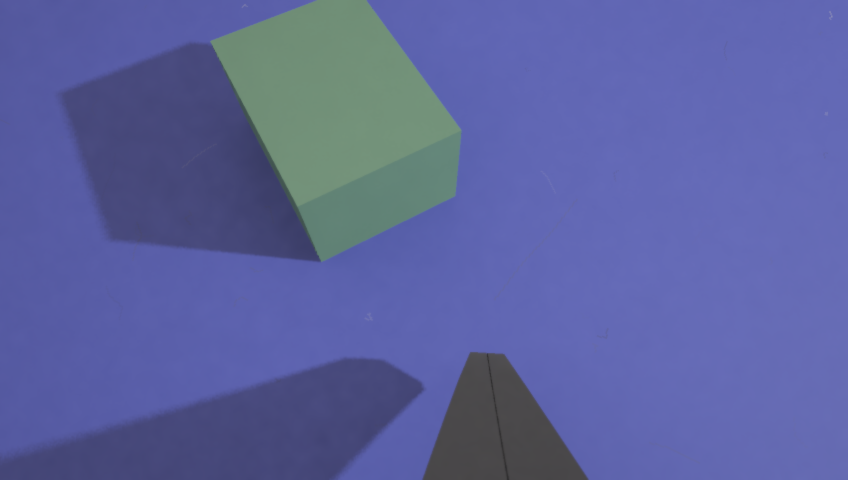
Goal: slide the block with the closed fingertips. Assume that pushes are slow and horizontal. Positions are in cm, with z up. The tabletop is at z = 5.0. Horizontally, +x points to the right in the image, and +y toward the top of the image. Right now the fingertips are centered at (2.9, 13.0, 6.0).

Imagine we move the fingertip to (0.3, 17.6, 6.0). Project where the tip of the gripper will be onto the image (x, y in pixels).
(362, 166)

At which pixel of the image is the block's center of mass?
(338, 122)

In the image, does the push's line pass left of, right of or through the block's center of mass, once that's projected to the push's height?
Through it

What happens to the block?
It slides along with almost no turn.
